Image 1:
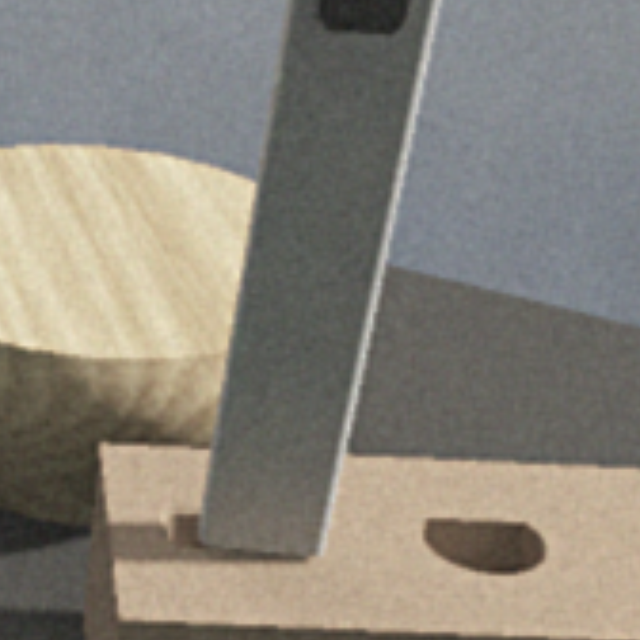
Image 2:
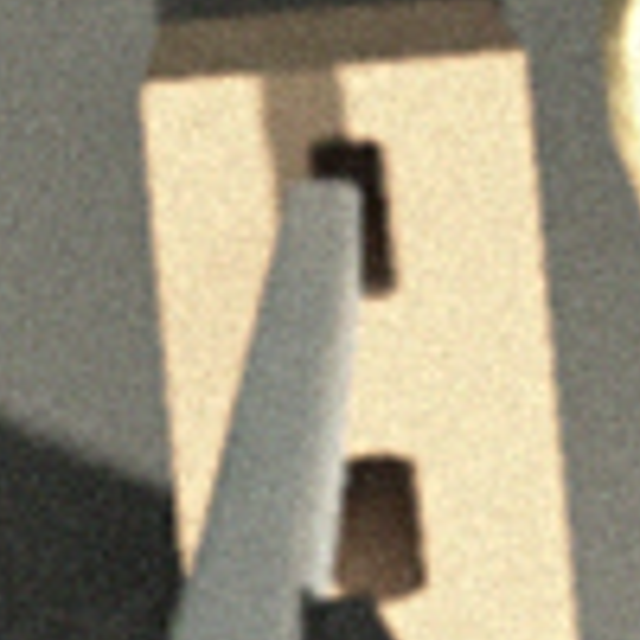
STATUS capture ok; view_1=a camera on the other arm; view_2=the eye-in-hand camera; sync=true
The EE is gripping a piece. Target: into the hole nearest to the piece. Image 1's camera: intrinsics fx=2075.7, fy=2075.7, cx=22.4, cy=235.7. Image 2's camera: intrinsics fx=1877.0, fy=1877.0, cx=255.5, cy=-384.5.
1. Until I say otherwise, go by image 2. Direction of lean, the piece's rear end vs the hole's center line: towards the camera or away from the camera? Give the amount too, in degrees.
away, 1°
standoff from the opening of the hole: 2 mm
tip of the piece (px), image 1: [261, 532]
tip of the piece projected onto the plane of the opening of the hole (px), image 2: [322, 250]
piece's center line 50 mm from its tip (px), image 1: [321, 216]
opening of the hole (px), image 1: [230, 528]

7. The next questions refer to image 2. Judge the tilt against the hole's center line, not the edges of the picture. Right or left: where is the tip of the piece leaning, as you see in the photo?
right

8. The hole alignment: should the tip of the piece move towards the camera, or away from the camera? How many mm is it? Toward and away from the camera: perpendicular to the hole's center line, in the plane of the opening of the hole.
towards, 3 mm
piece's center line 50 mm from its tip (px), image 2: [283, 475]
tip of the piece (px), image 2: [323, 256]
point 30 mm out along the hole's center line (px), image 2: [367, 318]
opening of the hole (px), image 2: [352, 216]

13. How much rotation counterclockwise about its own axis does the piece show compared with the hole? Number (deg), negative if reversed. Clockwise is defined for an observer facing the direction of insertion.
-4
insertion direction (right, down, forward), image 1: [-0.07, 0.90, 0.42]
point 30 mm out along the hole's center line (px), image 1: [256, 335]
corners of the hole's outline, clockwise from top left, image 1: [165, 508], [289, 513], [297, 548], [170, 542]
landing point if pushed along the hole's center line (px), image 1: [259, 544]

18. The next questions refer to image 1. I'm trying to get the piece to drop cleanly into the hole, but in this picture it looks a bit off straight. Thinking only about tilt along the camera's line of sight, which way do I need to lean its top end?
Away from the camera

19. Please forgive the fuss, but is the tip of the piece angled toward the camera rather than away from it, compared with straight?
No
